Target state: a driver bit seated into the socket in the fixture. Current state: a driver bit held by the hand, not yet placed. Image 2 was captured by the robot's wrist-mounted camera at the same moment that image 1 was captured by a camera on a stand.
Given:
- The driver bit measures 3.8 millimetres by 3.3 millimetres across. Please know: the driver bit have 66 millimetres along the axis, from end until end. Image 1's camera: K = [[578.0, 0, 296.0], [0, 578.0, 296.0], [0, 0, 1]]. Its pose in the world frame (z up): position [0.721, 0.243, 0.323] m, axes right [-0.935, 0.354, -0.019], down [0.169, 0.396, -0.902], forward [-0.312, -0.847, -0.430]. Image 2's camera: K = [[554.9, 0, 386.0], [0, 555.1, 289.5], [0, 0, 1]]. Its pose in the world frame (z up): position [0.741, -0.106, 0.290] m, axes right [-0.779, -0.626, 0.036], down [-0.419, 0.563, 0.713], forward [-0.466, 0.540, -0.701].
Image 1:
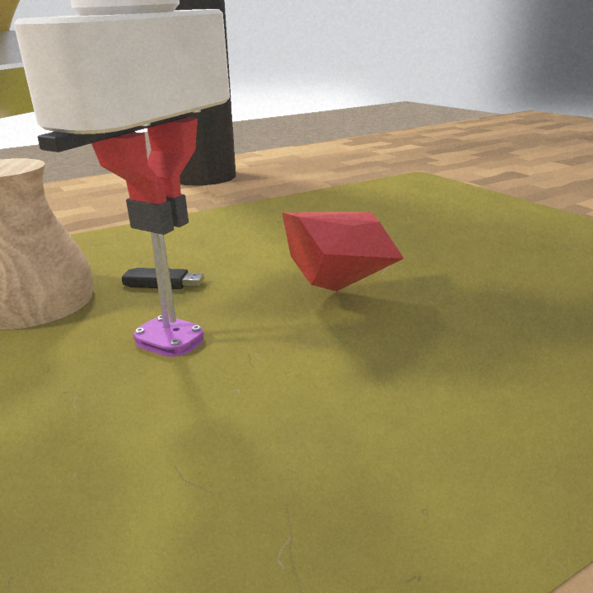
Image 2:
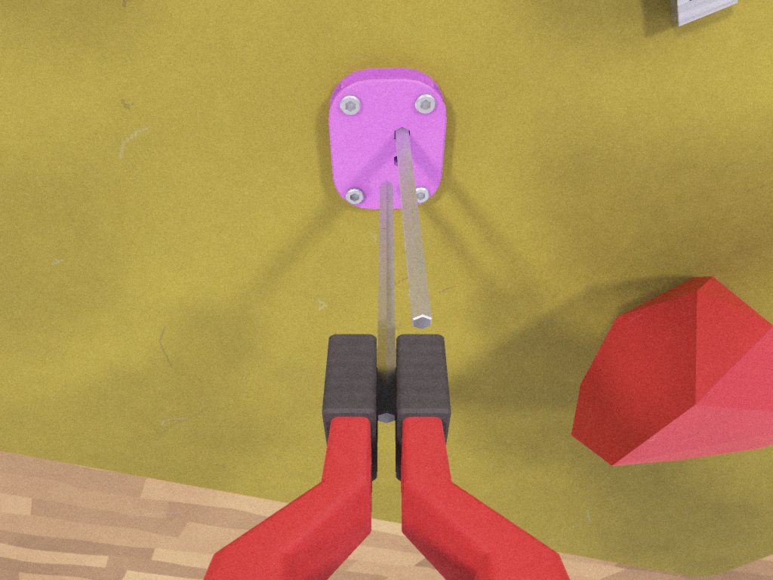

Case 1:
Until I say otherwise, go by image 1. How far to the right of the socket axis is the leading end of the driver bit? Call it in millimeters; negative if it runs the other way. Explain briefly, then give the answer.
Tip at [173, 321], socket at [176, 329]
Gap along the axis ≈ 7.6 mm
Pushed straight in, it lands at [174, 333]
Its miss has a component of 2.1 px to the left
Scale that way ≈ 1.82 px/mm
Offset = 2.1 / 1.82 = 1.2 mm
Answer: -1.2
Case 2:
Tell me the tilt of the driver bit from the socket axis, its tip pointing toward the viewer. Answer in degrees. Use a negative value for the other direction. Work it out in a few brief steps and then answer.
If it were straight, the driver bit would be seen about 63° from end-on
It's seen about 61° from end-on
Its rear end leans 63 - 61 = 2° toward the viewer, so its tip points away from the viewer
Answer: -2
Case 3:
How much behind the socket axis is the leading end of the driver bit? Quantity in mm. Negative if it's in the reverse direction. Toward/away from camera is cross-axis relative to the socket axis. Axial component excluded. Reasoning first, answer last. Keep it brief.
Image 1: tip at [173, 321], socket at [176, 329]
Image 2: tip at [386, 186], socket at [401, 160]
Let g be the gap along the axis, d the offset away from image 1's camera, and s the offset to the right in image 1
s ≈ -1.2 mm
In image 1 it looks 4.6 mm out along the axis: 0.88 g + 0.47 d = 4.6
In image 2 it looks 5.7 mm out along the axis: 0.54 g - 0.52 d + 0.66 s = 5.7
Solving: g = 7.7 mm, d = -4.5 mm
Answer: -4.5
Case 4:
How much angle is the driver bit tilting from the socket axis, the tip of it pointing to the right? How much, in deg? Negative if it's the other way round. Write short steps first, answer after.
Tip at [173, 321]
30 mm back along its center line: [165, 272]
If it were straight, that would be at [166, 271]
The difference has a component of 1.3 px to the left
At about 1.94 px/mm, that's 1.3 / 1.94 = 0.7 mm
Its rear end leans asin(0.7 / 30) = 1° that way, so its tip points to the right
Answer: 1
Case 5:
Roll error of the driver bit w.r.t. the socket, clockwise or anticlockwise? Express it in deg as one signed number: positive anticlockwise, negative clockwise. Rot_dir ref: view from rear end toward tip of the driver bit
0
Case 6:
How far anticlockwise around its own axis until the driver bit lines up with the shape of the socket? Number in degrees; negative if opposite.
0
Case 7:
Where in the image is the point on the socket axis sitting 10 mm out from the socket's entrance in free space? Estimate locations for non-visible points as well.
[174, 313]
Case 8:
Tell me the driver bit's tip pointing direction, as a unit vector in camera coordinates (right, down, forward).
[0.03, 0.89, 0.46]
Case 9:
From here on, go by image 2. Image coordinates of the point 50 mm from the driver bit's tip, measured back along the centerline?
[386, 343]
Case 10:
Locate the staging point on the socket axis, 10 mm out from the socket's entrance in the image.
[403, 183]
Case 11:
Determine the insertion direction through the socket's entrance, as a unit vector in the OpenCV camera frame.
[-0.04, -0.71, 0.70]
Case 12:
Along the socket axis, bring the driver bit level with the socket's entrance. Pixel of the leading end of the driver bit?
[385, 169]
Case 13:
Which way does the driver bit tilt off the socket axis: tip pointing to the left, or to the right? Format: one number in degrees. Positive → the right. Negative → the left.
2
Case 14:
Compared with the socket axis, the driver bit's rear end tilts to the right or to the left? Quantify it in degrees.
left, 2 deg
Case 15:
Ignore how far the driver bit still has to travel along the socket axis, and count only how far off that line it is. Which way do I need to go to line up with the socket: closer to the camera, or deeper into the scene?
Closer to the camera.
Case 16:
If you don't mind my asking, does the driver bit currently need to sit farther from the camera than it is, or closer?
closer
